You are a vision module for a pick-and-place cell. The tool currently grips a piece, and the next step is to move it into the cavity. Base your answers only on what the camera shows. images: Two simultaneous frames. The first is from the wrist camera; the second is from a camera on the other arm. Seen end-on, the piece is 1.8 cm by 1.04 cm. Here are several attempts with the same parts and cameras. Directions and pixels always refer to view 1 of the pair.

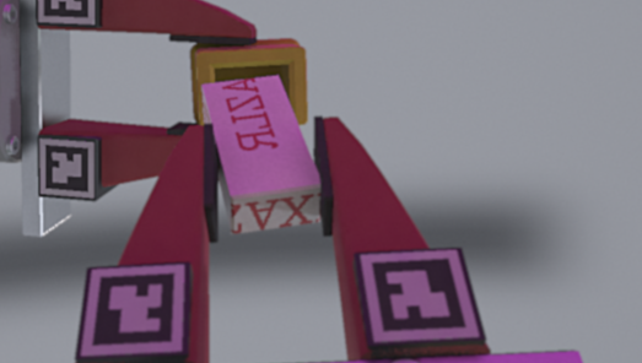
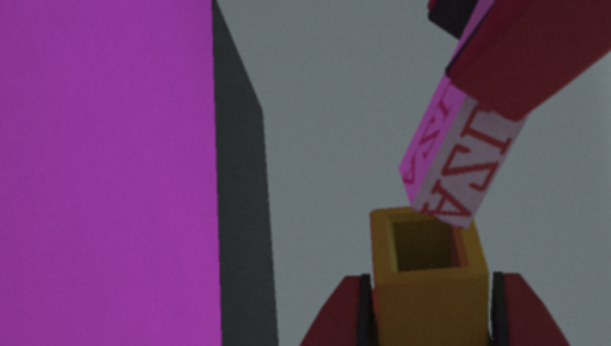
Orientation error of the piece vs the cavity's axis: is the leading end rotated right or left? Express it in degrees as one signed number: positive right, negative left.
-7
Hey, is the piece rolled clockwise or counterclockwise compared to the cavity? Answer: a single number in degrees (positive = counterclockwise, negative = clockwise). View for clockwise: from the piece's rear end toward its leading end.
2
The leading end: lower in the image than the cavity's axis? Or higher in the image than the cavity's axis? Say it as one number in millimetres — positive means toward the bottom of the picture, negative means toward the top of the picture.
1

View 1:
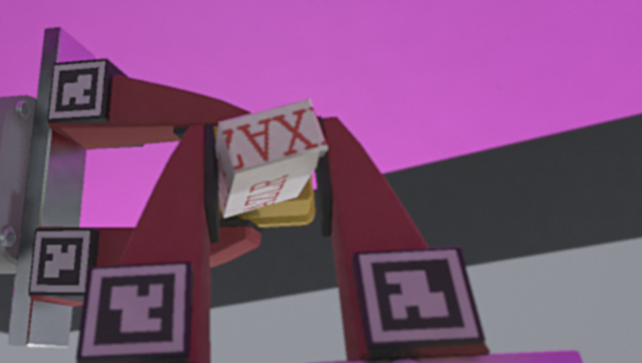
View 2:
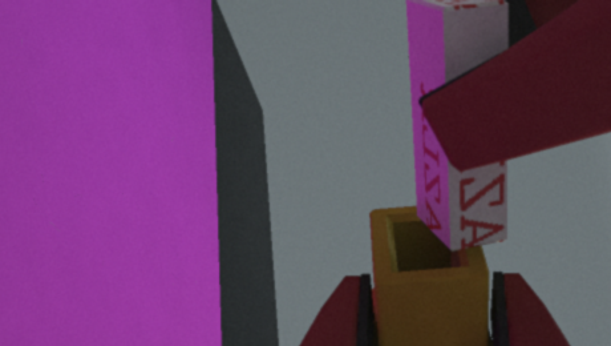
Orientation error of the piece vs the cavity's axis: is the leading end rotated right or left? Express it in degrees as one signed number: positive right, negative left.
-7
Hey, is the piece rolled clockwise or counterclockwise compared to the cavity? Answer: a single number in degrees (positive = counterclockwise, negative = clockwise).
14
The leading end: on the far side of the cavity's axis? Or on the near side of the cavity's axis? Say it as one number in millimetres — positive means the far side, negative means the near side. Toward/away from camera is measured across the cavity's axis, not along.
-6

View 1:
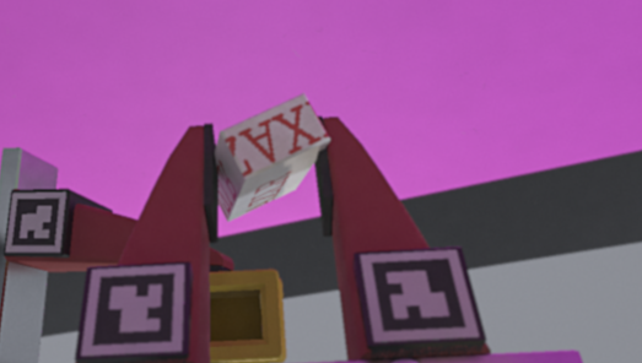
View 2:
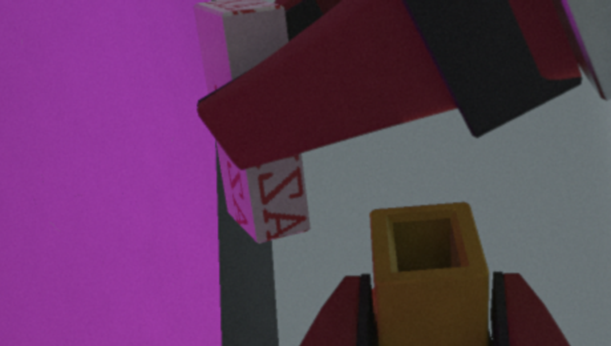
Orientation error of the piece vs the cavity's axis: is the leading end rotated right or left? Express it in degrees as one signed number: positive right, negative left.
-7
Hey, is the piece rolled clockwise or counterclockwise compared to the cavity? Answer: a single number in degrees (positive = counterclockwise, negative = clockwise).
24
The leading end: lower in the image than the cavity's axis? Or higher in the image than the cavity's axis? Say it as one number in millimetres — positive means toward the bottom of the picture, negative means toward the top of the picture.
-30
